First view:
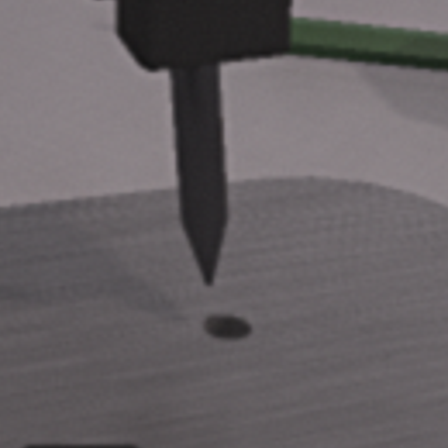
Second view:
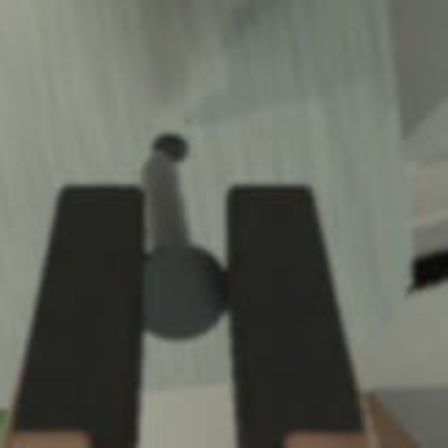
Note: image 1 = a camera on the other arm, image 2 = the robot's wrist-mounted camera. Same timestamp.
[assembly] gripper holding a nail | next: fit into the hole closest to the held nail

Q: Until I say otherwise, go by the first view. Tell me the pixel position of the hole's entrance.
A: (226, 327)
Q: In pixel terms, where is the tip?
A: (209, 284)
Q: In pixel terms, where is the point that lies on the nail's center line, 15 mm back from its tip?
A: (199, 140)
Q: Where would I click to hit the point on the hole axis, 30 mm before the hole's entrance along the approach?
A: (264, 45)
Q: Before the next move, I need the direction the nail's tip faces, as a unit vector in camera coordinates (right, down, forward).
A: [0.01, 0.95, 0.32]
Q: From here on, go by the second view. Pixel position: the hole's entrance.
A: (170, 148)
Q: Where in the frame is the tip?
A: (156, 152)
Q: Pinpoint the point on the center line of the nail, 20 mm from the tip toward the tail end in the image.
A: (167, 220)
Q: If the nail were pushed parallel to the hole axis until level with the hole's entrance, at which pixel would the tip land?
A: (156, 128)
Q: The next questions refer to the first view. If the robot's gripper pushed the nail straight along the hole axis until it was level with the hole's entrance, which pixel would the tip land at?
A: (201, 338)
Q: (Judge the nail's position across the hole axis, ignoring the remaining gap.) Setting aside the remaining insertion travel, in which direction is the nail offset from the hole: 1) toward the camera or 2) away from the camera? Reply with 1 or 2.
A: 1
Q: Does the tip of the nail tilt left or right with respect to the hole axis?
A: right
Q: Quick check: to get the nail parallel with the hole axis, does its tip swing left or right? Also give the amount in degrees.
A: 10° left
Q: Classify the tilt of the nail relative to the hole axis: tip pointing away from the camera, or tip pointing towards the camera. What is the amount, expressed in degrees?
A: 1° towards
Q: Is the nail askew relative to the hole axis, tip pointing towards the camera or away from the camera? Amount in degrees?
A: 1° towards
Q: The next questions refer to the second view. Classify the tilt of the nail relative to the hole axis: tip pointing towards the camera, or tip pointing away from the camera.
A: away
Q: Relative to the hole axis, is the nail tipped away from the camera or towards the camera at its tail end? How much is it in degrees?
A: 9° towards
